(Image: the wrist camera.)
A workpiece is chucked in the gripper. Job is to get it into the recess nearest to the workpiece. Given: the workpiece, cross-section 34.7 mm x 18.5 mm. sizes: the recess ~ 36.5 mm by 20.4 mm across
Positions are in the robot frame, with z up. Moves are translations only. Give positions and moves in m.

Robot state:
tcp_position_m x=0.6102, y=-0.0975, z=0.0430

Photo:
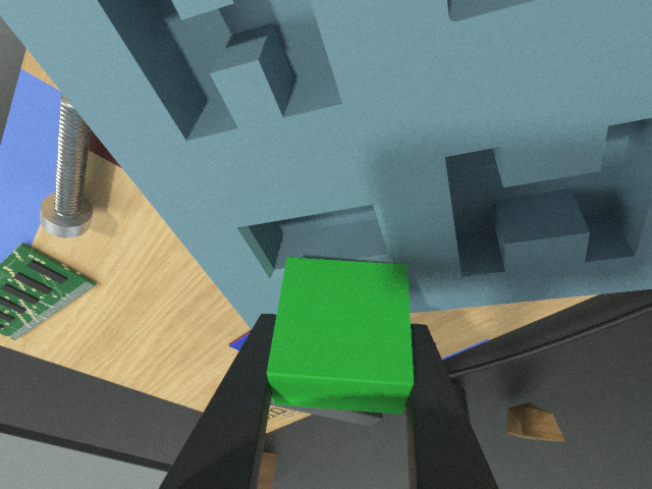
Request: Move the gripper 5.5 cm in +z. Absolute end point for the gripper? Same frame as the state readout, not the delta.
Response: x=0.6102, y=-0.0975, z=0.0980
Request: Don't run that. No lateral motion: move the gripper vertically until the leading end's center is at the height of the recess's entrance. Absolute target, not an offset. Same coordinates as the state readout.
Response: x=0.6102, y=-0.0975, z=0.0407
